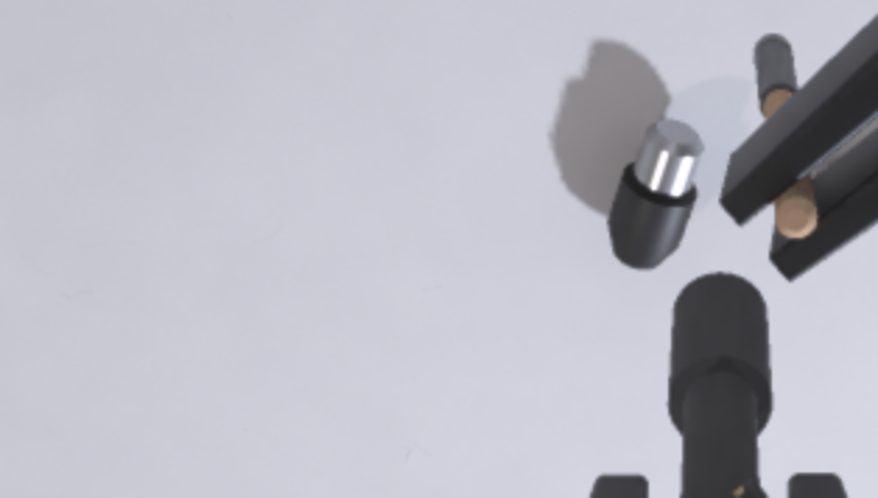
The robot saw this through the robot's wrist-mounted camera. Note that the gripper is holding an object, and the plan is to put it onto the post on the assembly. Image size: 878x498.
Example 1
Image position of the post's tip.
(796, 220)
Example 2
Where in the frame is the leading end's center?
(720, 315)
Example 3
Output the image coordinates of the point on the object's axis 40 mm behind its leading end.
(720, 477)
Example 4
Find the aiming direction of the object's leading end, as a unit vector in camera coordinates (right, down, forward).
[0.02, -0.54, 0.84]
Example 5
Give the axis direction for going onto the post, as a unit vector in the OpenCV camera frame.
[0.01, -0.47, 0.88]
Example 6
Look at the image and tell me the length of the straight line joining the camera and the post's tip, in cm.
23.7 cm
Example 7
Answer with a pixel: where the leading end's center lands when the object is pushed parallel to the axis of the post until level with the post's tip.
(719, 247)
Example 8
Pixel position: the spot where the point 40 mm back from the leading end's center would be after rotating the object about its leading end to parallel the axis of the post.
(720, 448)
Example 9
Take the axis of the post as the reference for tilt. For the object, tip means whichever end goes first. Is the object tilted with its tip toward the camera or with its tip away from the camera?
It's tilted 4° with its tip toward the camera.
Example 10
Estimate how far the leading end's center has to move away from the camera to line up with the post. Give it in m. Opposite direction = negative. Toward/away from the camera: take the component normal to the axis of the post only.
-0.003
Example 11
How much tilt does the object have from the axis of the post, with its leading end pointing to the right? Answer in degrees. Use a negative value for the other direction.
0
